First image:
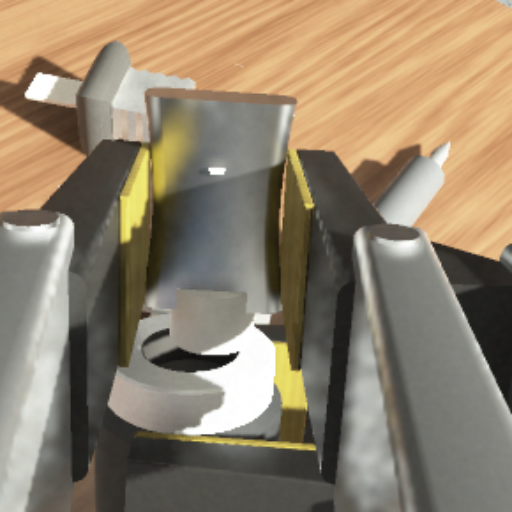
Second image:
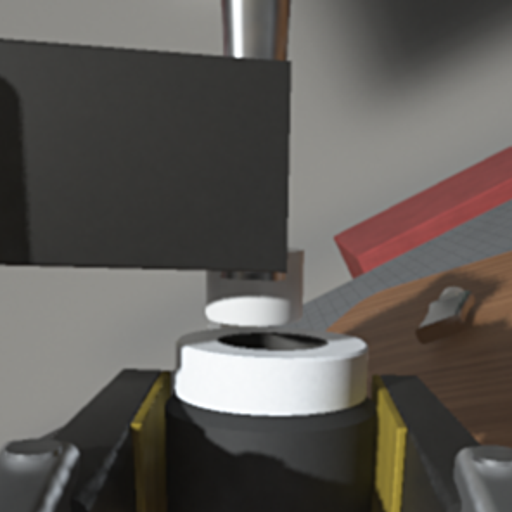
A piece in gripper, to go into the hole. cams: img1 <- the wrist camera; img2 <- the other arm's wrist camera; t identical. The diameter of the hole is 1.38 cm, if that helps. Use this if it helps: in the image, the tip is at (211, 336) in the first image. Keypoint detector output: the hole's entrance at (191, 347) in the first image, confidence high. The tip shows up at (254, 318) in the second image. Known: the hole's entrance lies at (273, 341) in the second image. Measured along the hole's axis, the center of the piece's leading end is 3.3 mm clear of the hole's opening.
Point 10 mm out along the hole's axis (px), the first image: (193, 285)
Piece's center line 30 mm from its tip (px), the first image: (220, 133)
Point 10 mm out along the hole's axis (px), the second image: (274, 263)
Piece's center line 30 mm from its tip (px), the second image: (257, 59)
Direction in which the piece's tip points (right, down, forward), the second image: [-0.04, 0.96, 0.28]
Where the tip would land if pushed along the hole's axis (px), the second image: (254, 344)
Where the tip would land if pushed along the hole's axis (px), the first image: (210, 356)
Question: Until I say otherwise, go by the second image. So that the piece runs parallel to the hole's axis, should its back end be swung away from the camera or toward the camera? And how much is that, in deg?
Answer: 0°
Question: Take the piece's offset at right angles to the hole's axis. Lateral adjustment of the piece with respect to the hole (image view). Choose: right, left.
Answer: Right
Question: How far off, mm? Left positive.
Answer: 2.4 mm
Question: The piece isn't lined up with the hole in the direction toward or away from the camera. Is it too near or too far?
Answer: Too near
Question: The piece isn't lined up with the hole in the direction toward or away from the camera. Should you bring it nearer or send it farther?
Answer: Farther
